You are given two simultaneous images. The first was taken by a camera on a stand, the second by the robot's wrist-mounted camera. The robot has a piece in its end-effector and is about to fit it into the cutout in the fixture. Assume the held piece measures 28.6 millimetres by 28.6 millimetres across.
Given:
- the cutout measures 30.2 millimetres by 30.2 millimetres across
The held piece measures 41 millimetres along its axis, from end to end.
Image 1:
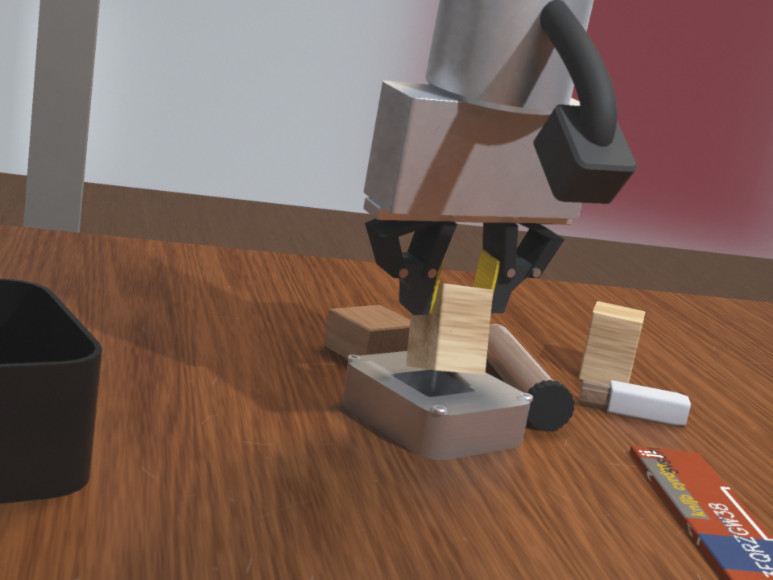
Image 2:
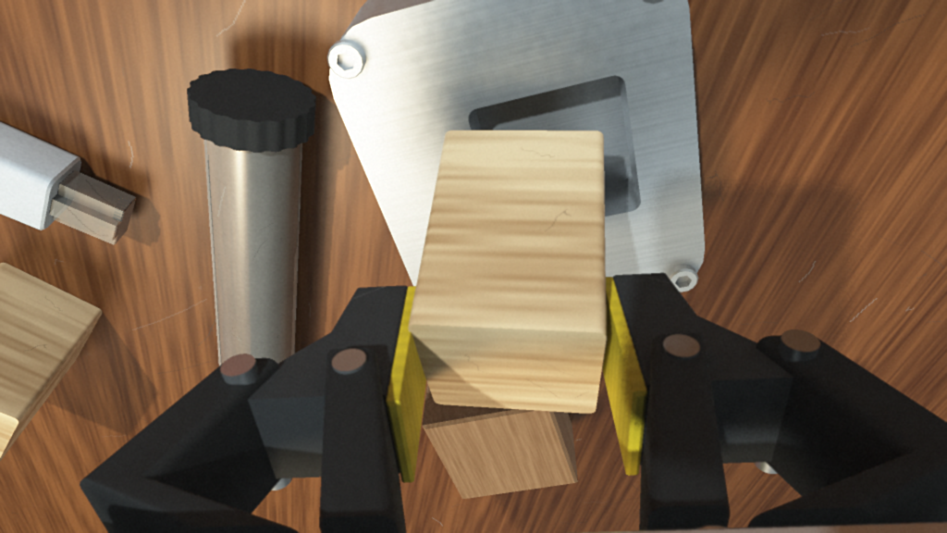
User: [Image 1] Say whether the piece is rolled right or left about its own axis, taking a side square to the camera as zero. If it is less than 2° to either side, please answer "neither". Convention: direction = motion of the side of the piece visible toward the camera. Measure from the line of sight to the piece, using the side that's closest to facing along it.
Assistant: Right

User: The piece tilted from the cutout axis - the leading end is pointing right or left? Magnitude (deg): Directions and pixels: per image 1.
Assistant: 4.7° right

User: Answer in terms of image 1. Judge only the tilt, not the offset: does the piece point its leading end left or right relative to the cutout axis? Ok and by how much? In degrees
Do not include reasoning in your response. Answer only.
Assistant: 4.7° right

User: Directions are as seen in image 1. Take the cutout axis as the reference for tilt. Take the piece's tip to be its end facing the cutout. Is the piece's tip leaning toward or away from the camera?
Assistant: It's leaning toward the camera.

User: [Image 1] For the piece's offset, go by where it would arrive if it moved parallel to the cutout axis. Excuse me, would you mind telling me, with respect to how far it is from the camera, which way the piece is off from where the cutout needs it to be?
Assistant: Too far from the camera

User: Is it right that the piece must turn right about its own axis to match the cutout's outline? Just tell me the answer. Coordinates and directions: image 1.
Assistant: Yes

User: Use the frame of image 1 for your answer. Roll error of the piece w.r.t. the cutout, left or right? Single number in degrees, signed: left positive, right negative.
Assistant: 11.1

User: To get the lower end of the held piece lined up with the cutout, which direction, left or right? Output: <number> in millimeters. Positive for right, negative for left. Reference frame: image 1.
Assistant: -4.7

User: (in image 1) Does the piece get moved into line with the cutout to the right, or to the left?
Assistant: left

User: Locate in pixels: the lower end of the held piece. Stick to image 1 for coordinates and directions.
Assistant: (445, 370)

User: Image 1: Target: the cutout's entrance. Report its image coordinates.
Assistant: (432, 382)

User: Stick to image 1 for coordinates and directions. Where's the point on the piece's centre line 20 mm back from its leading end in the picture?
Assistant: (449, 328)

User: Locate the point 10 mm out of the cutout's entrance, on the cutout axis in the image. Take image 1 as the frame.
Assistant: (436, 363)

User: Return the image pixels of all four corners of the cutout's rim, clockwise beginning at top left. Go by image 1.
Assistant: (389, 374), (436, 368), (476, 391), (428, 397)

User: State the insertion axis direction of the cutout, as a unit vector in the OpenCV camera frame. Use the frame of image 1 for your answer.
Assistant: [-0.16, 0.95, 0.27]

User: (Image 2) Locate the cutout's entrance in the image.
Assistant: (557, 162)

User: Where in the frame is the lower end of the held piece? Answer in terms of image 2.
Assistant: (525, 185)

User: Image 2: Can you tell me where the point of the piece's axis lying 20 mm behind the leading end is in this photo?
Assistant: (518, 268)

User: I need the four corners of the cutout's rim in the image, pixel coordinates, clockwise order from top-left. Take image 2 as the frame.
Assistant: (465, 111), (623, 72), (641, 209), (502, 237)

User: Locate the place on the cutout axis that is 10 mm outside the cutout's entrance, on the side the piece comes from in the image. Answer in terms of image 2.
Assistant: (561, 187)

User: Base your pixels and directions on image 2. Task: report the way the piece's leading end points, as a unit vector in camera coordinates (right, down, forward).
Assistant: [0.10, -0.82, 0.57]

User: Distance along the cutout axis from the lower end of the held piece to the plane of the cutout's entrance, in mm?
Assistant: 5.5 mm

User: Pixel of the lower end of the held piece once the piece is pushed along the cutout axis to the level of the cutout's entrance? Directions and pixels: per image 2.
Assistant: (524, 171)

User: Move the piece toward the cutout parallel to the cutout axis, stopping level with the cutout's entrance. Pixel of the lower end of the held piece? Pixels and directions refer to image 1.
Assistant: (443, 380)
